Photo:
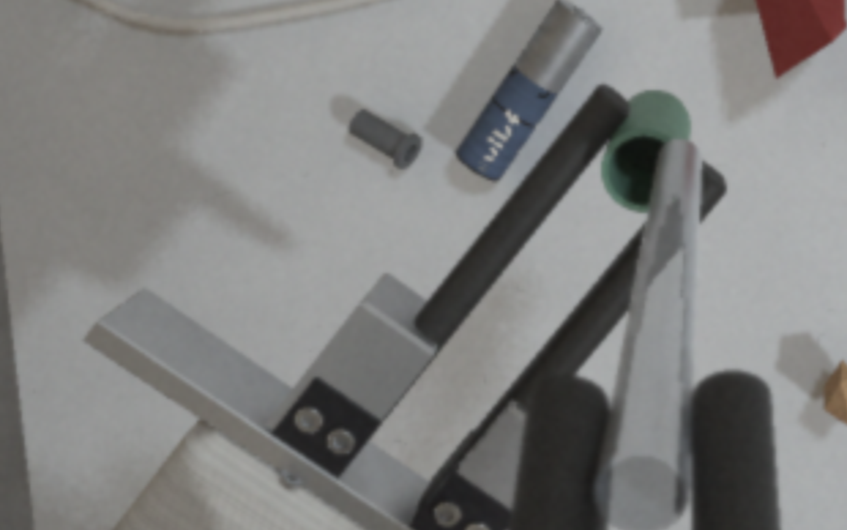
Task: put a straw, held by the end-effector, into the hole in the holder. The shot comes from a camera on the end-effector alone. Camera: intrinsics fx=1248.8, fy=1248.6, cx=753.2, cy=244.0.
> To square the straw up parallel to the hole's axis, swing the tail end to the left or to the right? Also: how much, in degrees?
0 degrees
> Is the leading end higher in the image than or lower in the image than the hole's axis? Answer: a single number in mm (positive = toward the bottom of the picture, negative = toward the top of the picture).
-2
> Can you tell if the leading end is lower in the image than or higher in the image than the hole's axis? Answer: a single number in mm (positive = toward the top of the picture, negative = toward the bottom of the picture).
2
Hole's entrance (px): [644, 171]
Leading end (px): [680, 160]
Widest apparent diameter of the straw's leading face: 44 px
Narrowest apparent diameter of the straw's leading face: 42 px
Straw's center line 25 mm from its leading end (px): [676, 190]
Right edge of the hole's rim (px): [680, 170]
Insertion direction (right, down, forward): [-0.03, -0.29, 0.96]
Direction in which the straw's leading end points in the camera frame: [-0.03, -0.29, 0.96]
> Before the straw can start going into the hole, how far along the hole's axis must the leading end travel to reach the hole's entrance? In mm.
Unclear when looking along the axis: roughly 0 to 15 mm. A look from the side would settle it.
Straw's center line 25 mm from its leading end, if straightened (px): [676, 190]
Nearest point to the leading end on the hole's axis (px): [644, 171]
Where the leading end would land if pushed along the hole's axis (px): [680, 159]
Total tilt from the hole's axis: 0 degrees
